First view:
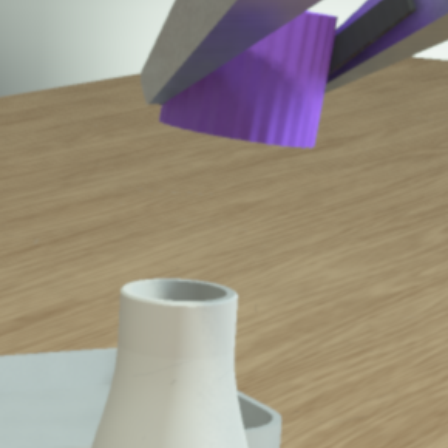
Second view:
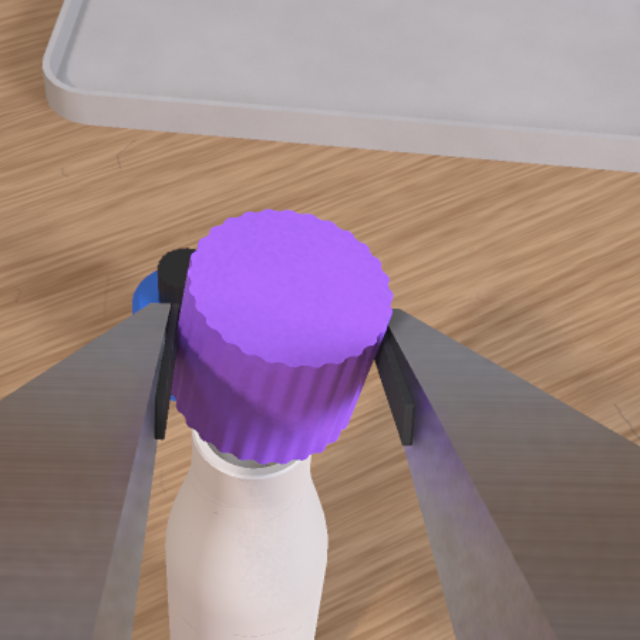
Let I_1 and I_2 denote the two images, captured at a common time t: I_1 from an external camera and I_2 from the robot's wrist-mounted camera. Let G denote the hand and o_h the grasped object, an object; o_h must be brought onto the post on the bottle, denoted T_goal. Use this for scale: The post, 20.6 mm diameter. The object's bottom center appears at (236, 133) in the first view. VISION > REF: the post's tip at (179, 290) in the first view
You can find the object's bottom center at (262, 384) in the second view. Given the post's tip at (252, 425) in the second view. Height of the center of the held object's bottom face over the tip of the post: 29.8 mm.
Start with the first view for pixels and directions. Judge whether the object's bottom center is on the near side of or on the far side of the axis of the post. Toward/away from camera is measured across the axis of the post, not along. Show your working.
The first view: bottom at (236, 133), post at (179, 290)
The second view: bottom at (262, 384), post at (252, 425)
Let g be the gap along the axis, d the offset away from the first view's camera, and s the offset to the right in the first view
s ≈ 8.1 mm
In the first view it looks 26.7 mm out along the axis: 0.98 g + 0.21 d = 26.7
In the second view it looks 5.8 mm out along the axis: 0.57 g + 0.7 d - 0.43 s = 5.8
Solving: g = 29.6 mm, d = -10.8 mm
=> near side
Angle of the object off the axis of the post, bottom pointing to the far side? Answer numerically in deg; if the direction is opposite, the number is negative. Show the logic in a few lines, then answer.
If it were straight, the object would be seen about 82° from end-on
It's seen about 86° from end-on
Its back end leans 86 - 82 = 4° to the far side, so its bottom points to the near side
=> -4
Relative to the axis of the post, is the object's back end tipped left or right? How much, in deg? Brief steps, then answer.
Bottom at (236, 133)
10 mm back along its center line: (246, 73)
If it were straight, that would be at (239, 73)
The difference has a component of 7.1 px right
At about 6.08 px/mm, that's 7.1 / 6.08 = 1.2 mm
Its back end leans asin(1.2 / 10) = 7° that way, so its bottom points left
=> right, 7°
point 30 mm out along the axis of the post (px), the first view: (188, 120)
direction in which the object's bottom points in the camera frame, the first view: [-0.15, 0.97, 0.21]
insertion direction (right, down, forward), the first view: [-0.03, 0.97, 0.26]
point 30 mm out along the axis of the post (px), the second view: (259, 308)
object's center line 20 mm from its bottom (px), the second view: (288, 291)
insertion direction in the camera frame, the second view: [0.00, 0.66, 0.75]
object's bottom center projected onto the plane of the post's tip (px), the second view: (255, 497)
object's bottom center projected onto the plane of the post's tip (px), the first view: (225, 307)
